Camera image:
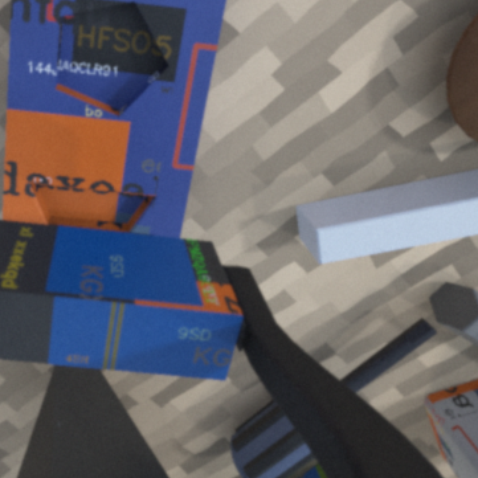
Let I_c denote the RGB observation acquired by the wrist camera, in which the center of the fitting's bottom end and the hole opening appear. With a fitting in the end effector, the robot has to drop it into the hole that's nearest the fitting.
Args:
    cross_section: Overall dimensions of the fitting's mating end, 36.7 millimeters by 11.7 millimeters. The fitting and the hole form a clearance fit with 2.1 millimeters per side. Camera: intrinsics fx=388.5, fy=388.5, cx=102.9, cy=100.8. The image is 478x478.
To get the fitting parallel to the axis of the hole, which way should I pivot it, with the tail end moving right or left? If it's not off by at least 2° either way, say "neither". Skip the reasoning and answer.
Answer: neither
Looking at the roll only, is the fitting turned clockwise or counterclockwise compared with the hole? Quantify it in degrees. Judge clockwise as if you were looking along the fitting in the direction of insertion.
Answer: 0°
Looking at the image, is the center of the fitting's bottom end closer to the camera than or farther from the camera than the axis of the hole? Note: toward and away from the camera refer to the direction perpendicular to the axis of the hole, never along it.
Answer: Closer
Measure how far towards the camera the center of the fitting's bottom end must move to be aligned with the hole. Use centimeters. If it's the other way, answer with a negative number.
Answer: -0.5
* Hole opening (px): (90, 211)
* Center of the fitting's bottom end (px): (101, 243)
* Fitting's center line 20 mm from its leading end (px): (99, 296)
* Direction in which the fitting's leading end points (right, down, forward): [0.01, -0.29, 0.96]
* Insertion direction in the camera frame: [0.01, -0.29, 0.96]
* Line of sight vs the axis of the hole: 33°
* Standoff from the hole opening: 2.4 cm
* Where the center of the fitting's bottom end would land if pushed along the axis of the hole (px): (102, 199)
